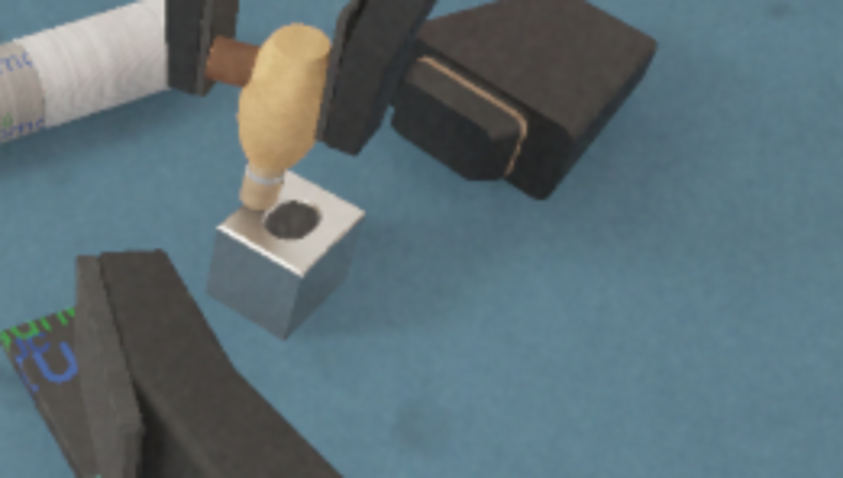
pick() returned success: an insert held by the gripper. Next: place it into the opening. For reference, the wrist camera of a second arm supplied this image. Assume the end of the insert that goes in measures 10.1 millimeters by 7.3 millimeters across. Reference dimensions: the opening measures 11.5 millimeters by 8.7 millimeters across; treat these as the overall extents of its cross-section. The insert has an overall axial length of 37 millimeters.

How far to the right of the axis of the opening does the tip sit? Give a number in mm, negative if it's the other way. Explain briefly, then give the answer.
Tip at [260, 193], opening at [292, 218]
Gap along the axis ≈ 1.6 mm
Pushed straight in, it lands at [259, 199]
Its miss has a component of 36.8 px to the left
Scale that way ≈ 5.27 px/mm
Offset = 36.8 / 5.27 = 7.0 mm
Final answer: -7.0
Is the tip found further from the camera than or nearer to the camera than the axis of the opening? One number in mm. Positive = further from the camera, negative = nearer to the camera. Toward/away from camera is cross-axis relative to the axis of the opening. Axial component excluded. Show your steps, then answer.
Tip at [260, 193], opening at [292, 218]
Gap along the axis ≈ 1.6 mm
Pushed straight in, it lands at [259, 199]
Its miss has a component of 12.8 px further from the camera
Scale that way ≈ 3.59 px/mm
Offset = 12.8 / 3.59 = 3.6 mm
Final answer: +3.6
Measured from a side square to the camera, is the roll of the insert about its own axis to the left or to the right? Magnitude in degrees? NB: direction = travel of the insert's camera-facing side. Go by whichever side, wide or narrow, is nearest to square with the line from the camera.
Left, 5 degrees
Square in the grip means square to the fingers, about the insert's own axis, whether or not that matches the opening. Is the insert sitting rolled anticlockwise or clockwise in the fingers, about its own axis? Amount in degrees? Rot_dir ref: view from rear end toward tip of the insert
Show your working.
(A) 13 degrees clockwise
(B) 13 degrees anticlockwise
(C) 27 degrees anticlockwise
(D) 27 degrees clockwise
Across its tip, its midline runs from [243, 188] to [277, 198]
Square in the fingers, that would run from [244, 186] to [276, 201]
So it's rolled about 13° anticlockwise
Final answer: B
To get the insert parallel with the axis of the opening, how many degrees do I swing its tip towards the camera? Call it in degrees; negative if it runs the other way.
-1
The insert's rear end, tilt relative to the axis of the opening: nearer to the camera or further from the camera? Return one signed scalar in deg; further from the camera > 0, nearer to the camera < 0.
+1
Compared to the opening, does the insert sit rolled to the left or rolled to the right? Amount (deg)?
Right, 20 degrees
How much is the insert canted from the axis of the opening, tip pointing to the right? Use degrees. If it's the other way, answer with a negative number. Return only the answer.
-2
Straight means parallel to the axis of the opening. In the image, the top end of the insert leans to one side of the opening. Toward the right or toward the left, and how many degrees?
Toward the right, 2°
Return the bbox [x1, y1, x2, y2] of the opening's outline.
[265, 198, 319, 238]
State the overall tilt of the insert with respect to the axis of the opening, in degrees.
2 degrees
